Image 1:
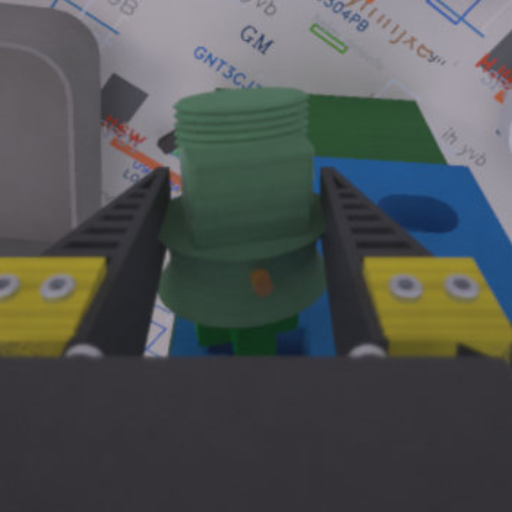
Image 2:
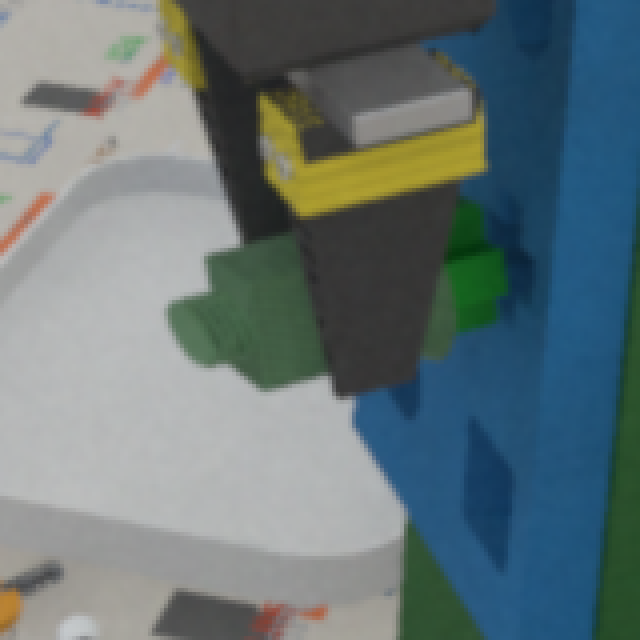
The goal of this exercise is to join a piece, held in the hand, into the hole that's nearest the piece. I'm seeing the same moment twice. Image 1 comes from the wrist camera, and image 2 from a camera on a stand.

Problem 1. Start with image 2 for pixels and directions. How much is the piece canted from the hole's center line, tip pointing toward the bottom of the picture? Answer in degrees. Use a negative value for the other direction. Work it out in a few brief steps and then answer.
Tip at (481, 257)
50 mm back along its center line: (245, 319)
If it were straight, that would be at (238, 282)
The difference has a component of 37.2 px toward the bottom of the picture
At about 5.2 px/mm, that's 37.2 / 5.2 = 7.2 mm
Its rear end leans asin(7.2 / 50) = 8° that way, so its tip points toward the top of the picture
So: -8

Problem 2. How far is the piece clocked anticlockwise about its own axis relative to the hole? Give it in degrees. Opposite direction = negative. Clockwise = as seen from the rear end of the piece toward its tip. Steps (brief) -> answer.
Across its tip, its midline runs from (472, 200) to (490, 314)
Matched to the hole, that would run from (479, 205) to (484, 309)
So it's rolled about 14° anticlockwise
So: +14

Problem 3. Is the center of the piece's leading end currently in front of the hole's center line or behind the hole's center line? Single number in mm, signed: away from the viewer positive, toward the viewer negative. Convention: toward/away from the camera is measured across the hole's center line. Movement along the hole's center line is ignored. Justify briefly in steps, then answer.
Image 2: tip at (481, 257), hole at (507, 257)
Image 1: tip at (245, 325), hole at (257, 337)
Let g be the gap along the axis, d the offset away from image 2's camera, and s the offset downward in image 2
s ≈ -0.5 mm
In image 2 it looks 5.0 mm out along the axis: 0.93 g + 0.35 d = 5.0
In image 1 it looks -3.4 mm across the axis (right is positive): 0.84 d - 0.53 s = -3.4
Solving: g = 7.0 mm, d = -4.4 mm
So: -4.4

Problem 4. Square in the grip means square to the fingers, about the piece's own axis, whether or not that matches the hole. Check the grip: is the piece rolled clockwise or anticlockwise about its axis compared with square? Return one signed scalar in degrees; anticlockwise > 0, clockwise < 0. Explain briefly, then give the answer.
Across its tip, its midline runs from (472, 200) to (490, 314)
Square in the fingers, that would run from (479, 205) to (484, 309)
So it's rolled about 14° anticlockwise
So: +14
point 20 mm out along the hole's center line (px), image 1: (263, 280)
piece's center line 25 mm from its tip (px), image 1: (244, 240)
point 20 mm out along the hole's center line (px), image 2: (412, 267)
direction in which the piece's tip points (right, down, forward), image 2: [0.94, -0.23, 0.27]
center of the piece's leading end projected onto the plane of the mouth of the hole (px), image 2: (514, 254)
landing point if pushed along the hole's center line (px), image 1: (243, 345)

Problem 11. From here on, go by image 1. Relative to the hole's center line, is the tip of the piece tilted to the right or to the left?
right

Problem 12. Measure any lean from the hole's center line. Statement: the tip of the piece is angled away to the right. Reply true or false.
true

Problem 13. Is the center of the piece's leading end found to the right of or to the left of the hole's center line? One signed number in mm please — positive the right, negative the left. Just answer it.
-3.5

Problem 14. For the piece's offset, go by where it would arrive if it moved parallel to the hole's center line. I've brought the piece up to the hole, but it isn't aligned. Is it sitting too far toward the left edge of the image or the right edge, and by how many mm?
The left edge, 3.5 mm

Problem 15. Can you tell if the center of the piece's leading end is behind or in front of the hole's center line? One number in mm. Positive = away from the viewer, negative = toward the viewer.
-2.7

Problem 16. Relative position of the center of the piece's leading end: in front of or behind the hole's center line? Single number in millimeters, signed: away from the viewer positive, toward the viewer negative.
-2.7

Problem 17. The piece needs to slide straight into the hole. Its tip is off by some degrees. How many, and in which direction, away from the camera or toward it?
7 degrees, toward the camera.
